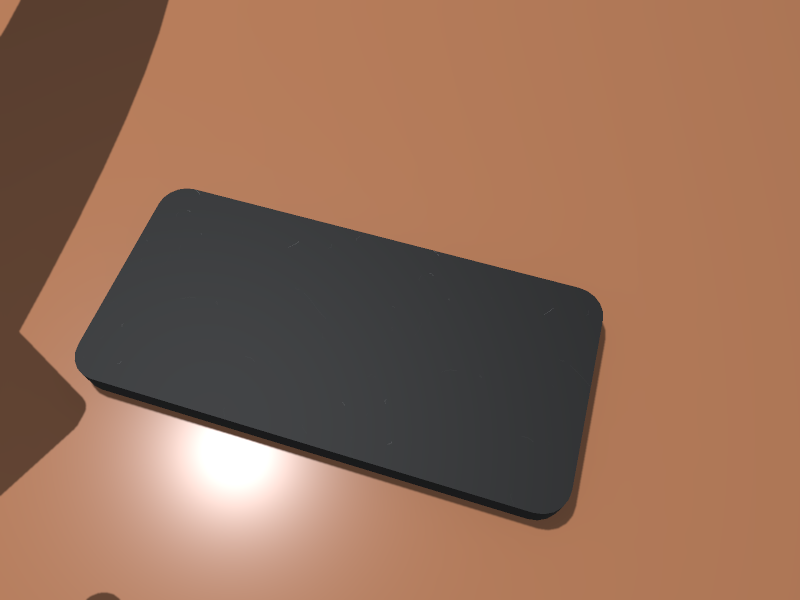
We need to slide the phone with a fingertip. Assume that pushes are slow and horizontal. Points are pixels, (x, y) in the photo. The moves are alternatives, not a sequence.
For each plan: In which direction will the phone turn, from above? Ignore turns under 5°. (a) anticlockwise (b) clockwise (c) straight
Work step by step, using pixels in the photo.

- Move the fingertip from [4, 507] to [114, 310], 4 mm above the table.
Center of mass: [344, 337]
Looking along the push, its line passes 77 mm left of the center of mass.
Pushing on the left turns it clockwise.
Answer: b

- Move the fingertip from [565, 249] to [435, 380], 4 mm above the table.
Center of mass: [344, 337]
Looking along the push, its line passes 31 mm left of the center of mass.
Pushing on the left turns it clockwise.
Answer: b
